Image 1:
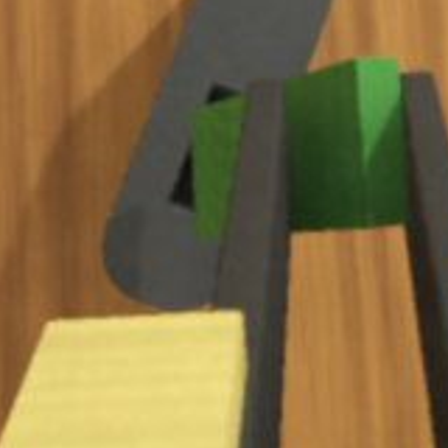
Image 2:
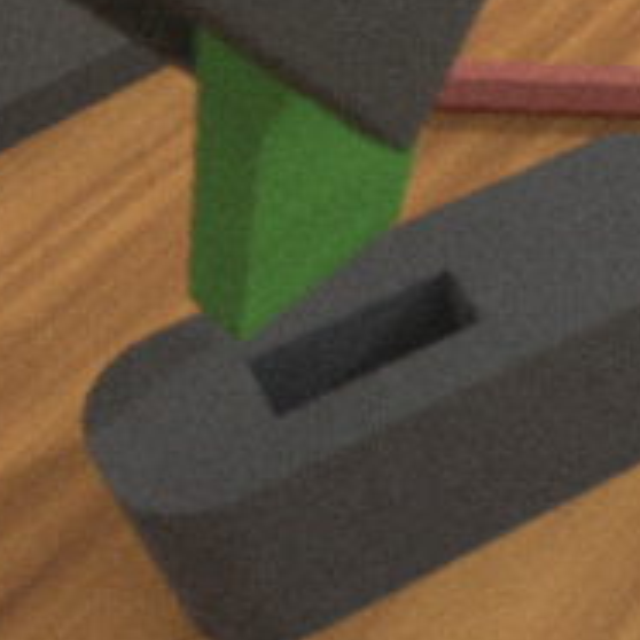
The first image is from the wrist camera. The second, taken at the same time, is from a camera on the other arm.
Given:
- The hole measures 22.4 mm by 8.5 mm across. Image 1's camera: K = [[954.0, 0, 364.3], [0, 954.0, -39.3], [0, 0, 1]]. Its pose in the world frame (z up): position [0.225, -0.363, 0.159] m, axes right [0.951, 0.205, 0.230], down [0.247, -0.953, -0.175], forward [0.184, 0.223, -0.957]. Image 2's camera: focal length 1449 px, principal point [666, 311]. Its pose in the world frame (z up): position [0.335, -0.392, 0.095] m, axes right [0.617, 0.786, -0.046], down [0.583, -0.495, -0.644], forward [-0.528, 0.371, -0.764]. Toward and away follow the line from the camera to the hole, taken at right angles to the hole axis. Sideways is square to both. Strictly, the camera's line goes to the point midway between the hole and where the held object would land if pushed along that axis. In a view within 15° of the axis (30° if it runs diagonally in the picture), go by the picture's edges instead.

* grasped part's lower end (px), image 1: [211, 172]
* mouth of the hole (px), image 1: [212, 151]
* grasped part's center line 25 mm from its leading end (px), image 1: [284, 159]
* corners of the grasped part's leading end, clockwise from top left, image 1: [190, 110], [226, 110], [232, 235], [195, 239]
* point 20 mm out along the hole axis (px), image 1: [222, 153]
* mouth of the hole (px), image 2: [362, 338]
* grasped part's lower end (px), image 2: [296, 257]
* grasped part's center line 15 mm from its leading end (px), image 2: [311, 162]
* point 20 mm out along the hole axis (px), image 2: [317, 200]
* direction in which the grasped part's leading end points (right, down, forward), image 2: [-0.29, 0.51, 0.81]
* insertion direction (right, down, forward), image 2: [0.05, 0.64, 0.76]
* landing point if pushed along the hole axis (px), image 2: [330, 352]
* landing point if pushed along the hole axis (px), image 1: [205, 169]
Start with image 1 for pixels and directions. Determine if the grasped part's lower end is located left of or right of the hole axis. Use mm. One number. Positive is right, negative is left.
-1.2
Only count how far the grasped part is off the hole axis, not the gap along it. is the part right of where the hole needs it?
no
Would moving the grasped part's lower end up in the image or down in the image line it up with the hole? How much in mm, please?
3.2 mm up
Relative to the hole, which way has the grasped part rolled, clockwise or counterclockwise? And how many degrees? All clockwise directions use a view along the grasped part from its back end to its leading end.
22° counterclockwise
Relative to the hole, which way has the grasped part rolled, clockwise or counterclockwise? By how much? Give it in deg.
22° counterclockwise
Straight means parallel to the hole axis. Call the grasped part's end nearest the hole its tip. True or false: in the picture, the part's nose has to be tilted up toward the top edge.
True
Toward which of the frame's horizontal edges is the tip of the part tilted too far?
Toward the bottom edge
